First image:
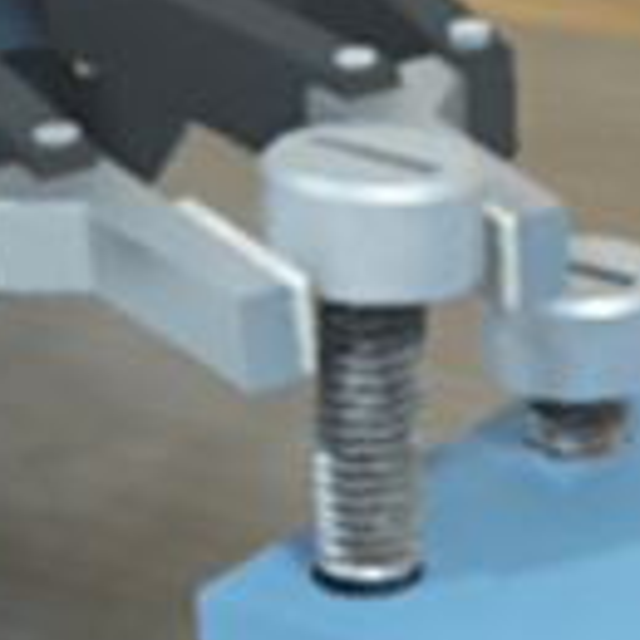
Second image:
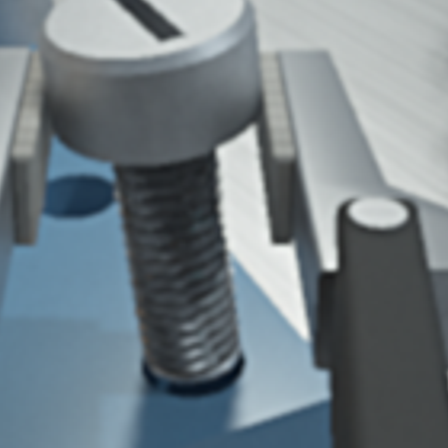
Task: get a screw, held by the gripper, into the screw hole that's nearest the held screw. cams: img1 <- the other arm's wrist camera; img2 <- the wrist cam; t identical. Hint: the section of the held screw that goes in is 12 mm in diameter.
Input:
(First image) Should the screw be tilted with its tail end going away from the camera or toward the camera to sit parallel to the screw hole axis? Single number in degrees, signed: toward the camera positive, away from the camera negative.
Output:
2.2

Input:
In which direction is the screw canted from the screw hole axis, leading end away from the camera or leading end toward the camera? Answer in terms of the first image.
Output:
toward

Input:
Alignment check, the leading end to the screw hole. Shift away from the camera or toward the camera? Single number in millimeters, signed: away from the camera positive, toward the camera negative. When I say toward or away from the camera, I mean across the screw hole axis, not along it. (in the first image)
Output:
0.0

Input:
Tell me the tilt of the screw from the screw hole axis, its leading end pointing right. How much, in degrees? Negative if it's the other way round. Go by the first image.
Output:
-3.3

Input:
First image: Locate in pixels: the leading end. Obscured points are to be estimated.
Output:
(366, 558)

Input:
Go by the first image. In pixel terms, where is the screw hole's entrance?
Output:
(367, 572)

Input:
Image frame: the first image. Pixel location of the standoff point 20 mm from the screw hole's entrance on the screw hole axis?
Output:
(359, 400)

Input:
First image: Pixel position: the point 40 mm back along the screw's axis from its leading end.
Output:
(373, 192)

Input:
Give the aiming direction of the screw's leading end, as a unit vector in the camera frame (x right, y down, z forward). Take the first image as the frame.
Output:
[-0.07, 0.84, 0.54]

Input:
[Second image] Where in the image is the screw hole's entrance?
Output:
(192, 363)

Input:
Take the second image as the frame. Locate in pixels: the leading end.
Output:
(192, 351)

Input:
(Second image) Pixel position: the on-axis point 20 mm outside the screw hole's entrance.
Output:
(185, 219)

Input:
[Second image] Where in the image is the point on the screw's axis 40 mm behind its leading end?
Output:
(148, 46)

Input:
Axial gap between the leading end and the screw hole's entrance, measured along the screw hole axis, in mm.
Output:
1.7 mm

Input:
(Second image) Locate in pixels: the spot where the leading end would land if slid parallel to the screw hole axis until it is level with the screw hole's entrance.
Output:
(193, 363)

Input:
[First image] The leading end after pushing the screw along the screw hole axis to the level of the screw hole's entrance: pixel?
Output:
(367, 572)

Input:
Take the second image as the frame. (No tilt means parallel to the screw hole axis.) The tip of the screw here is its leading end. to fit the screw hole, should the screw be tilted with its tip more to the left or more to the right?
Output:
left
